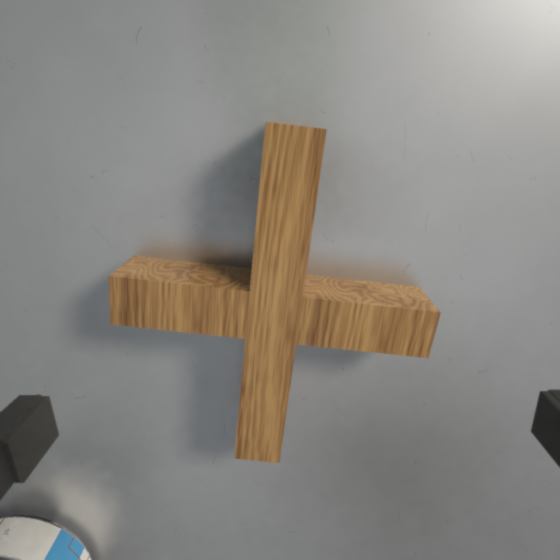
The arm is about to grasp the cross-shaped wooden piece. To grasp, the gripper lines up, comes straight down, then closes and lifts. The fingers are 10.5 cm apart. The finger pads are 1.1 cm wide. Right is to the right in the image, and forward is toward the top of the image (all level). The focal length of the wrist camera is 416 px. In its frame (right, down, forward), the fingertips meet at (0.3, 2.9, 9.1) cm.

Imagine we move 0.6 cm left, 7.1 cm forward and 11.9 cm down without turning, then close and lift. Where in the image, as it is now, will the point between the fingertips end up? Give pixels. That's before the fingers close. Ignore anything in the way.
(276, 95)

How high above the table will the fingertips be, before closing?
0.8 cm

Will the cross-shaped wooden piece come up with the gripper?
No.
